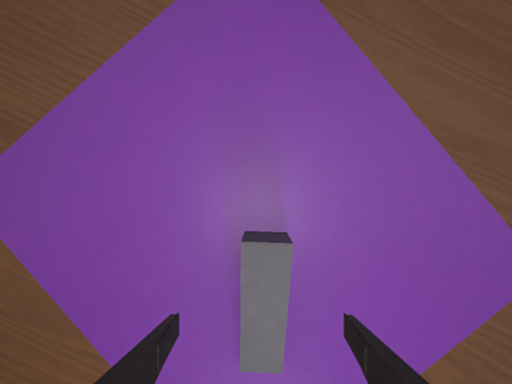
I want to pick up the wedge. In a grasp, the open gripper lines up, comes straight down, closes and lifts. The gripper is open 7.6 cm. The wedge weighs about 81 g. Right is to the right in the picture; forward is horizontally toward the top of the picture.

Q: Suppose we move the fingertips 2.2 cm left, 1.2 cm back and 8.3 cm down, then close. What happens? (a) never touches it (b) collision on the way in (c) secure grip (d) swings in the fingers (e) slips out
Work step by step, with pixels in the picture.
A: Open fingertips: (181, 286) and (282, 286)
Their height above the table: 1.4 cm
Way in: a finger hits the wedge at (285, 288).
Answer: b

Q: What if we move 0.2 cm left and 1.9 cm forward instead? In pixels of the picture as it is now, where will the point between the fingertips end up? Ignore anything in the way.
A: (257, 283)

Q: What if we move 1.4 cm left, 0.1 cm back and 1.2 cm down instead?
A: (234, 314)

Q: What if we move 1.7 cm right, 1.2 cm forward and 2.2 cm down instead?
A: (293, 283)

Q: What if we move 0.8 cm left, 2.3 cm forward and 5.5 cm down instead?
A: (248, 249)

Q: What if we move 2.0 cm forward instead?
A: (261, 281)

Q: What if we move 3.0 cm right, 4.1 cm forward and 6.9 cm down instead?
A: (303, 219)
